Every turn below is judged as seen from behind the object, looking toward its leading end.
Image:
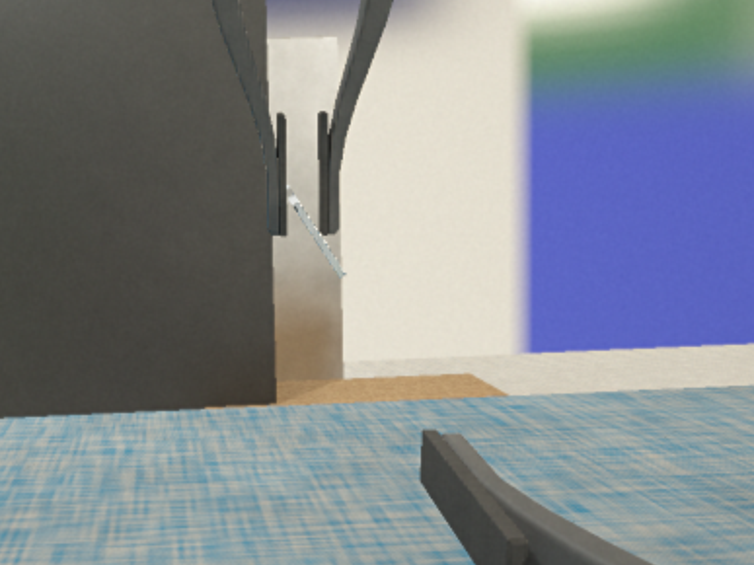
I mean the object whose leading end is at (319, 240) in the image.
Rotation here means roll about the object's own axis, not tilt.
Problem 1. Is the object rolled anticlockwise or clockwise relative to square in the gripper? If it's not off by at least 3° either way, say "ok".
Clockwise

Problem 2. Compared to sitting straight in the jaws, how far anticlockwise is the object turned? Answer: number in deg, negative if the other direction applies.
-32
